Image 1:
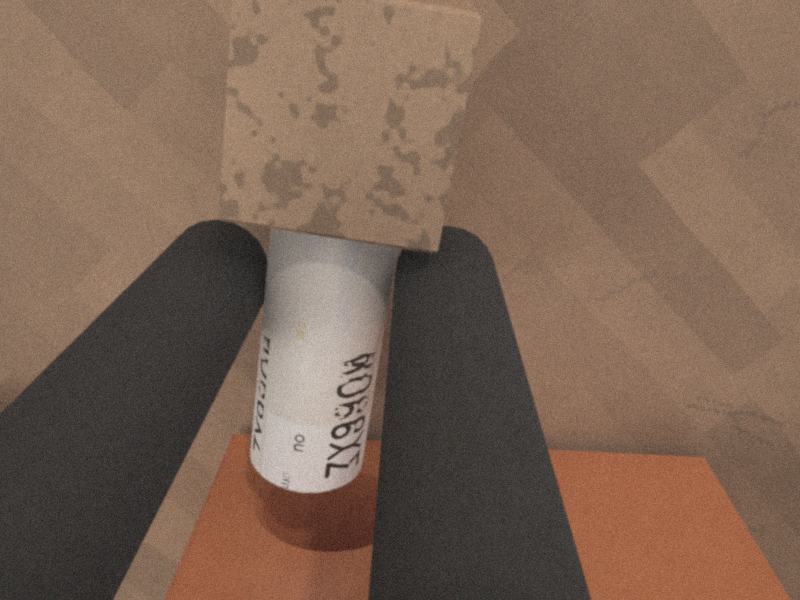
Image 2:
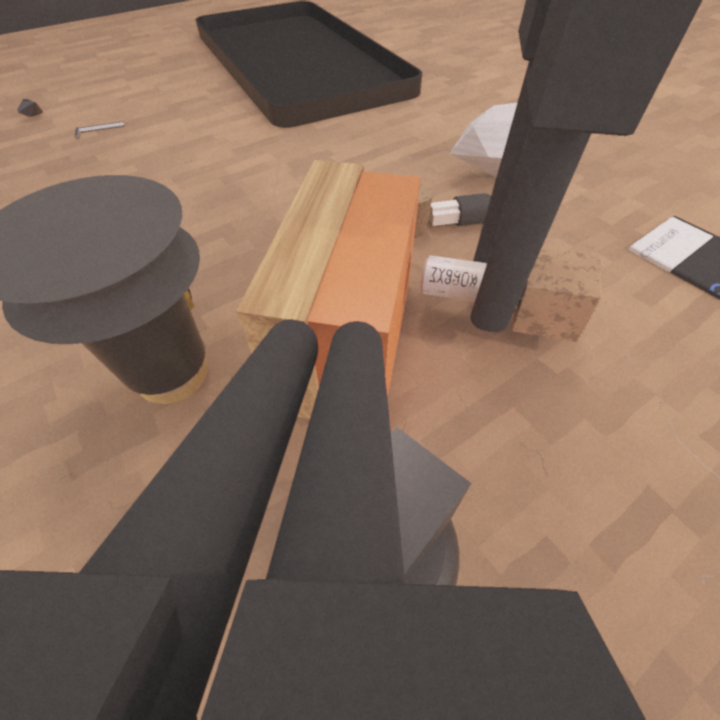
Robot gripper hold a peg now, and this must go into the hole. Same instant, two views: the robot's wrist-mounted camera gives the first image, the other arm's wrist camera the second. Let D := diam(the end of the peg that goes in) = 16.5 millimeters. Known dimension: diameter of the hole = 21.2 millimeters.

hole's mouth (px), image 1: (332, 500)
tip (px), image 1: (305, 462)
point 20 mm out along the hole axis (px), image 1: (334, 384)
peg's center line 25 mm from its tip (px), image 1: (325, 313)
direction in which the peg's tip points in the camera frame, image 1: [-0.15, 0.89, 0.42]
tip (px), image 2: (424, 274)
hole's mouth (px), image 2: (407, 279)
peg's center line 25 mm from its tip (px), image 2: (482, 283)
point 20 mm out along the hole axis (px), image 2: (453, 285)
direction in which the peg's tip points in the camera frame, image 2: [-0.95, -0.20, 0.24]
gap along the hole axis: 7.0 mm
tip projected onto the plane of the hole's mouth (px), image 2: (408, 272)
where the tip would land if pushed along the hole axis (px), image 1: (305, 501)

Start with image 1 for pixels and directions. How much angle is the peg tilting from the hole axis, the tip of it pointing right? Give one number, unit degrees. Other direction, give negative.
-5.9

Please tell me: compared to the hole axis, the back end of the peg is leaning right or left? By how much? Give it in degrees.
right, 5.9 degrees

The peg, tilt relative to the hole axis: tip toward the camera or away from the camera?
away

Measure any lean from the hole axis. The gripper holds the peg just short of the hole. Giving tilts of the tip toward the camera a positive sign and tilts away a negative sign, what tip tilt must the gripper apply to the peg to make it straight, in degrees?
+4.2°

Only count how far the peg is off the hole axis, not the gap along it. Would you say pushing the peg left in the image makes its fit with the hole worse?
Yes

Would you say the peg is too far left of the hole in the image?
Yes

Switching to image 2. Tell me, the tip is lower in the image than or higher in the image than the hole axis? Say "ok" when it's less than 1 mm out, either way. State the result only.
higher

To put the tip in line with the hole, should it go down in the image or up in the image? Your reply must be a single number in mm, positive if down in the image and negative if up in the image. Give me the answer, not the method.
3.0

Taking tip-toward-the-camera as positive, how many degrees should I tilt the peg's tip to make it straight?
7.1 degrees

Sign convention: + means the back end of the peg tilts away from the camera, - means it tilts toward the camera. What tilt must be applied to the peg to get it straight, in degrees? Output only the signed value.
+7.1

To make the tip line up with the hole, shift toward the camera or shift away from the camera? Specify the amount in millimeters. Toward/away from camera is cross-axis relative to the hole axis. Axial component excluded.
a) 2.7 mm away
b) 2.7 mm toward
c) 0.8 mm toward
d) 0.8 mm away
b

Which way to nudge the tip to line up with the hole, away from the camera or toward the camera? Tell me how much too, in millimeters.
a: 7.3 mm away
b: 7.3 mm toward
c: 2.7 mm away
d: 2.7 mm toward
d
